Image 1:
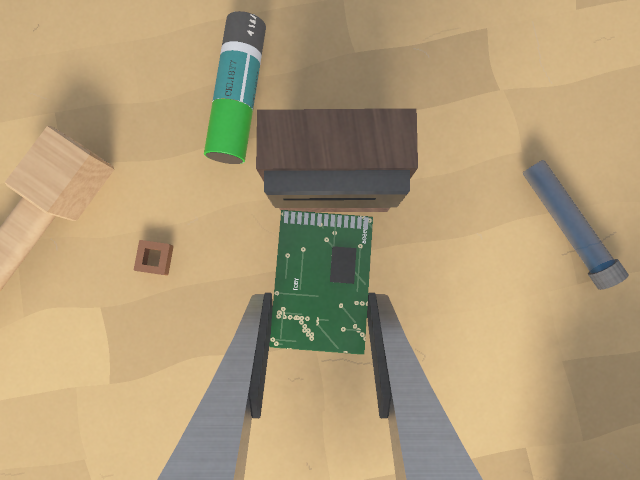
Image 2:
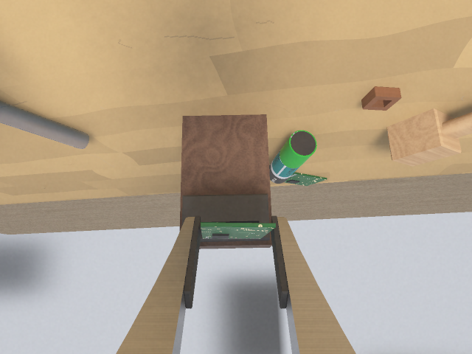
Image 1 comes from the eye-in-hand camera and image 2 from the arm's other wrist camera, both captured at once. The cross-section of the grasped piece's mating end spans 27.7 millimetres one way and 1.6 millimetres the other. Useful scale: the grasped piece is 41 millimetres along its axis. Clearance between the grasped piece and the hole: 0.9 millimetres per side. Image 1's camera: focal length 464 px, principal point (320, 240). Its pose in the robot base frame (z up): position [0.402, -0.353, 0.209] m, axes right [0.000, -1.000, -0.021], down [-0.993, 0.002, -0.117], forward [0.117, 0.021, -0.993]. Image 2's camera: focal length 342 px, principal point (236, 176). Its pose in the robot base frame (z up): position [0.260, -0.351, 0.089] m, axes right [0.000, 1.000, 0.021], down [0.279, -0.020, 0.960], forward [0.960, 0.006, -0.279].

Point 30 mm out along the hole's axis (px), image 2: (228, 214)

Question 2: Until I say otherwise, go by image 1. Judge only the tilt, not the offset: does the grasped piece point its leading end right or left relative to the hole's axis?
Right

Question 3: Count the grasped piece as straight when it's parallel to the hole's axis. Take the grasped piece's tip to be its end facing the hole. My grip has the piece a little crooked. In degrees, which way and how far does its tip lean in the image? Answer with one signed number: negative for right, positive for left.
-4°
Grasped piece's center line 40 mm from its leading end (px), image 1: (317, 348)
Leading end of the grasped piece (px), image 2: (231, 237)
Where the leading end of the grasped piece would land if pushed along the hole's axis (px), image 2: (231, 238)
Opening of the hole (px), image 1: (329, 199)
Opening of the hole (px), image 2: (230, 224)

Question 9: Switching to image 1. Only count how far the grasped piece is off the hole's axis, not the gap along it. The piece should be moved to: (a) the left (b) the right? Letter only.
b

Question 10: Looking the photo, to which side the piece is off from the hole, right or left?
Left
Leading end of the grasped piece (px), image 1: (327, 213)
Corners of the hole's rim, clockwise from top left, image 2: (200, 222), (259, 220), (259, 227), (200, 228)

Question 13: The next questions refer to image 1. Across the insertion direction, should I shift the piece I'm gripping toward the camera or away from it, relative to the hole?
I should shift it away from the camera.

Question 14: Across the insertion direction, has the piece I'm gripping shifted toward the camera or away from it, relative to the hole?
It has shifted toward the camera.
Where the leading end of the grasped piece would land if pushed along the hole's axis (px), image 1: (327, 194)
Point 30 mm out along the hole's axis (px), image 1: (329, 294)
